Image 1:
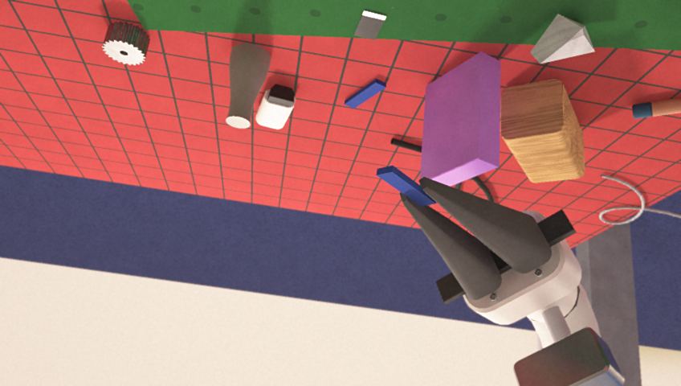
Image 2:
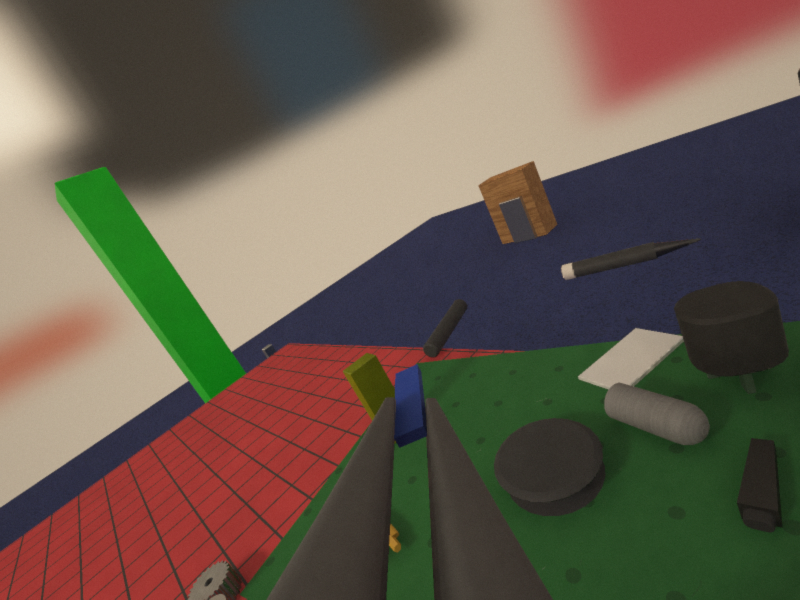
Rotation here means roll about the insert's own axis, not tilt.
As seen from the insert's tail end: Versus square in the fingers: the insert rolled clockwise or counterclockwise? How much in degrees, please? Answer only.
26.0° counterclockwise

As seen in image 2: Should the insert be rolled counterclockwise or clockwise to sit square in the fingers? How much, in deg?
26.0° clockwise
